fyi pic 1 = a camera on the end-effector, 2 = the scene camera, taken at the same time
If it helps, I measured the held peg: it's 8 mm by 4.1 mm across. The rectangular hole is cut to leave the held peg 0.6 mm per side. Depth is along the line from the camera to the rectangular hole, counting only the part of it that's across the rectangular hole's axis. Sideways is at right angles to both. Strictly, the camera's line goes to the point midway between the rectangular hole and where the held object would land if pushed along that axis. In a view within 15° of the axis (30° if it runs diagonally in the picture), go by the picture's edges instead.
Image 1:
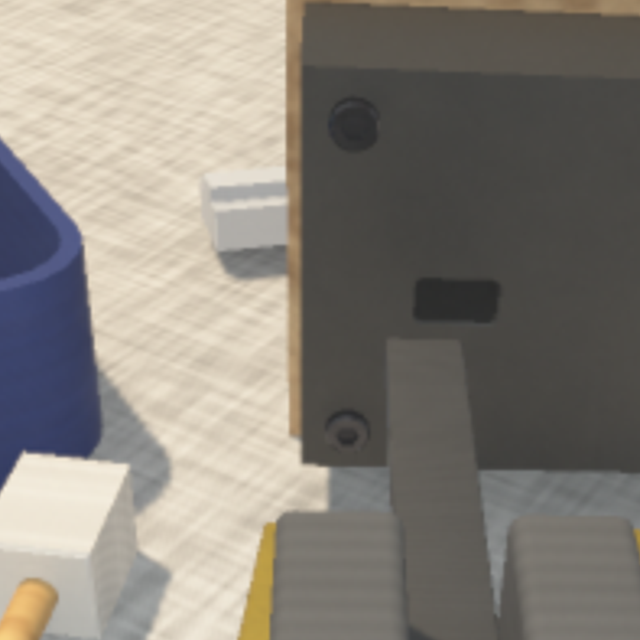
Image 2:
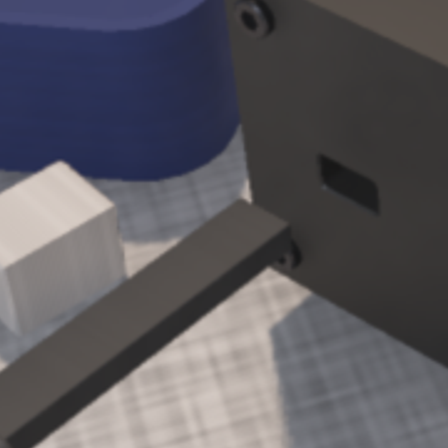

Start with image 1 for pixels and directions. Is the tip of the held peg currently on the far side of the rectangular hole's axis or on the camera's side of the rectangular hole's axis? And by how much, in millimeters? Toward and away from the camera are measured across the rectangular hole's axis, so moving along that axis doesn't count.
0.4 mm to the far side
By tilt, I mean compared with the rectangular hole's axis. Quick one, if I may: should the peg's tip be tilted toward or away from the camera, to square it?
Toward
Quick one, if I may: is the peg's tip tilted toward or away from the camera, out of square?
Away
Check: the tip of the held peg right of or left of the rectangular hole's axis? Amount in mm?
4.1 mm left
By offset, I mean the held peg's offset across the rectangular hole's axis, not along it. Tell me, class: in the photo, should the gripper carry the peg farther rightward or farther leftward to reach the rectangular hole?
It should carry it farther rightward.
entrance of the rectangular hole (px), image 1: (456, 302)
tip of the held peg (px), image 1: (423, 355)
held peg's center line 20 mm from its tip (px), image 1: (431, 458)
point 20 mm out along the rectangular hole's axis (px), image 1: (467, 402)
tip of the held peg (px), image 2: (267, 222)
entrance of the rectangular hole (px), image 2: (347, 185)
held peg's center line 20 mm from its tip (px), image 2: (139, 318)
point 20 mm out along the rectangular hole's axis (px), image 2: (227, 282)
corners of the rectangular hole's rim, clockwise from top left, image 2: (317, 153), (375, 184), (378, 216), (320, 186)
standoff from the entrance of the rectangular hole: 9.5 mm
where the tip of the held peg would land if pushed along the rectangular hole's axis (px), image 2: (323, 178)
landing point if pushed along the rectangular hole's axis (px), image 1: (419, 309)
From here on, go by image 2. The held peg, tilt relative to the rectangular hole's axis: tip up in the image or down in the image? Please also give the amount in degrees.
2° down
